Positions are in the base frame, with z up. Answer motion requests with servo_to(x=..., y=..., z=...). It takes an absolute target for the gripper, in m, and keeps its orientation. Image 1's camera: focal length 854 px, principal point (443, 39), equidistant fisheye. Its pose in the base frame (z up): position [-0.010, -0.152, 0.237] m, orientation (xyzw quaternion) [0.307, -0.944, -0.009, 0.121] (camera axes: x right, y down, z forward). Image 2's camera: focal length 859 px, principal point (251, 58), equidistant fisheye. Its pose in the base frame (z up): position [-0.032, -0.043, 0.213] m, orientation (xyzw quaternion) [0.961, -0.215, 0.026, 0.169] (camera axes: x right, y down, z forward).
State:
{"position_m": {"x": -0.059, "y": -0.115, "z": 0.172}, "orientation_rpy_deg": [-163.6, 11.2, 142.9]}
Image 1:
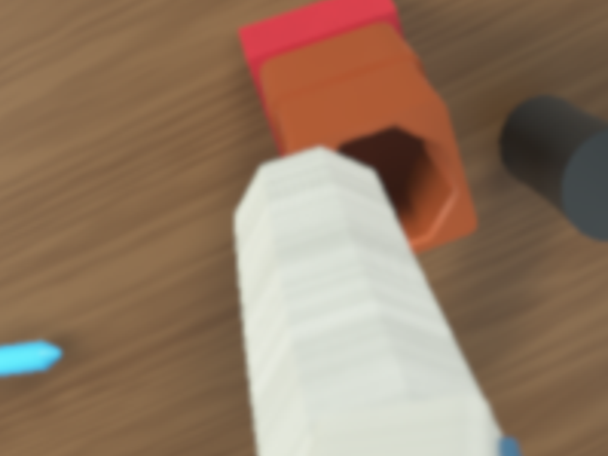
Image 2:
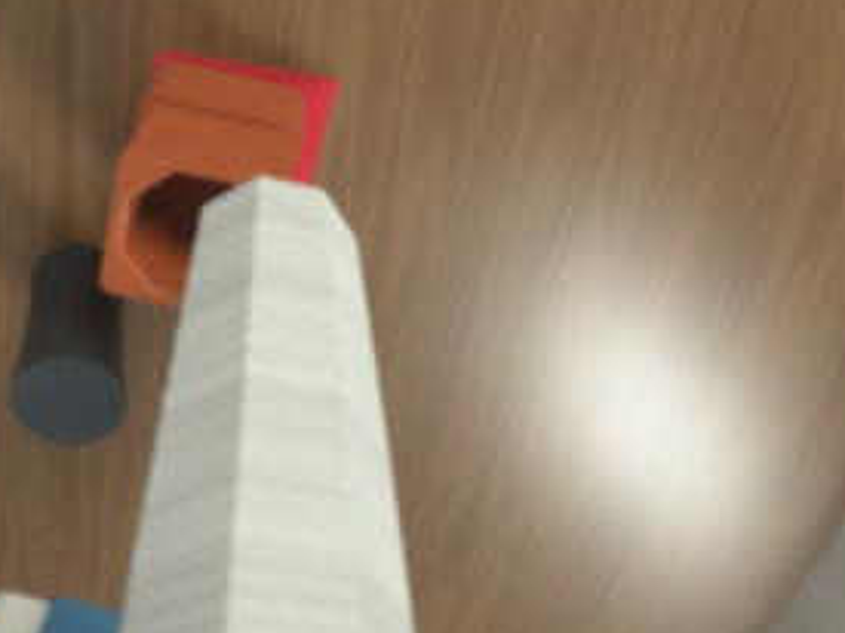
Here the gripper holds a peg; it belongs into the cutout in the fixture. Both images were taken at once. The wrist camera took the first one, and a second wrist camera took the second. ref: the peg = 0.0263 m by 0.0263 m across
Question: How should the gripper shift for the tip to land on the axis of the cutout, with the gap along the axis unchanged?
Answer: servo_to(x=-0.081, y=-0.120, z=0.169)
